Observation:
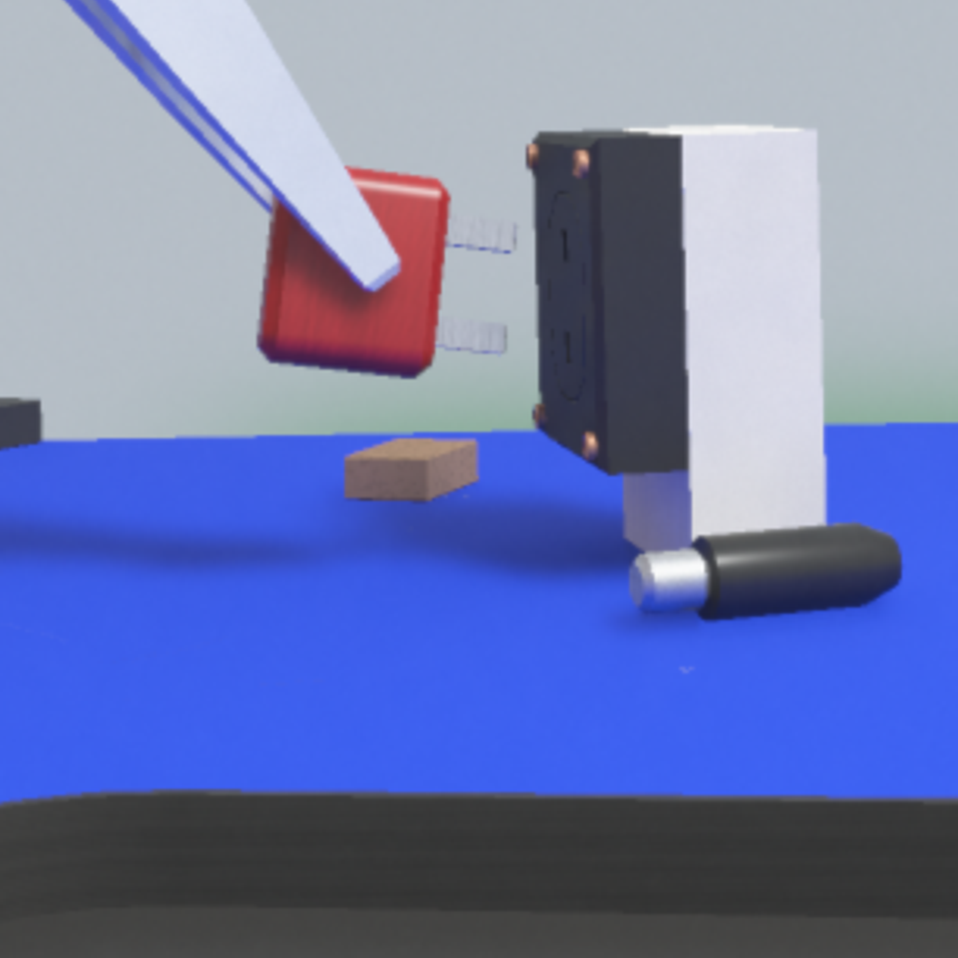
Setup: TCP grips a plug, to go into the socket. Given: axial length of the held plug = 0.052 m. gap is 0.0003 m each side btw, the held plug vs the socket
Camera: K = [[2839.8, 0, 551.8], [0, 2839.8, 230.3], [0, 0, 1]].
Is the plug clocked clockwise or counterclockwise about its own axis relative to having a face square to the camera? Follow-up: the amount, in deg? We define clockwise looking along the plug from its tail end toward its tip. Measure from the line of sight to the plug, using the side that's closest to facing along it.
6.7° counterclockwise

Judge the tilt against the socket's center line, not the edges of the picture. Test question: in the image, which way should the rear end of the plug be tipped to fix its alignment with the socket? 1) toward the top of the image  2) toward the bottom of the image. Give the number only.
2

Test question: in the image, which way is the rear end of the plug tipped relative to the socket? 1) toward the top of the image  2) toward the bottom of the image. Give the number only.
1

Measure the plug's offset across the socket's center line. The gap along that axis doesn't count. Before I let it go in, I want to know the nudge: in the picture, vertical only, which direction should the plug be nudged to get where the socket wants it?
Down

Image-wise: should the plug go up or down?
Down

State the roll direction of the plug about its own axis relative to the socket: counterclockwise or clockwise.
counterclockwise

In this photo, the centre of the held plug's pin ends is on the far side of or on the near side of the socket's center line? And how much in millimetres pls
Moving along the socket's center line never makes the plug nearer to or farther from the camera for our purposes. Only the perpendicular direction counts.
Hard to tell from this view: probably between 4.0 mm to the near side and 10.0 mm to the far side. A closer look or another angle would help.
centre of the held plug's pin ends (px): (509, 288)
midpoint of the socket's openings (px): (566, 296)
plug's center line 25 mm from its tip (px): (395, 274)
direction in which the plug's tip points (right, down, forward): [0.97, 0.12, 0.20]
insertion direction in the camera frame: [0.98, -0.04, 0.20]
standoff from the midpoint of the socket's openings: 12.2 mm
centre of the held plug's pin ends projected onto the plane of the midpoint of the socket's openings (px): (565, 286)
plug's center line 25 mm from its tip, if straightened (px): (394, 294)
